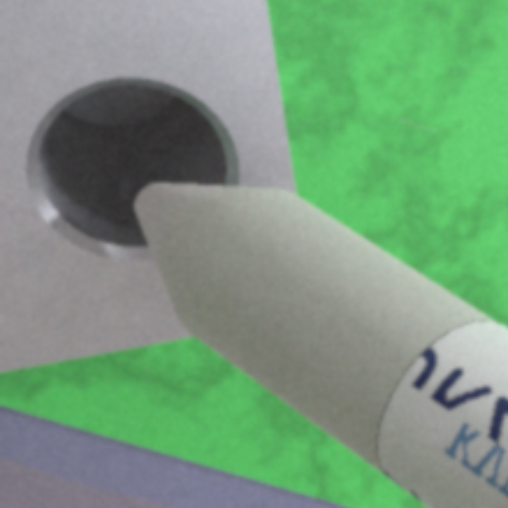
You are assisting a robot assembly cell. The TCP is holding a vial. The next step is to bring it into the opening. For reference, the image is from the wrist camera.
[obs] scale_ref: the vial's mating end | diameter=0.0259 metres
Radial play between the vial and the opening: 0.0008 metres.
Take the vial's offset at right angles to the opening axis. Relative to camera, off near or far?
Far
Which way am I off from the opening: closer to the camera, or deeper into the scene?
Deeper into the scene.
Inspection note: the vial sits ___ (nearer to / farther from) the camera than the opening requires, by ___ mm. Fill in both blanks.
Farther from, 3.5 mm
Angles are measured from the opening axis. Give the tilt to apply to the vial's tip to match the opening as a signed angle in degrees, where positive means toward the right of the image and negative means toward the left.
+28°
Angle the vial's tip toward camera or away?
away
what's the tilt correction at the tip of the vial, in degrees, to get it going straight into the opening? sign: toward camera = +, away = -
-12°
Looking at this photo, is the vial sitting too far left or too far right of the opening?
It's sitting too far right.
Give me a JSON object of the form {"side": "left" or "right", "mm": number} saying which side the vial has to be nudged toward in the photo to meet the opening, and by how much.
{"side": "left", "mm": 1.4}
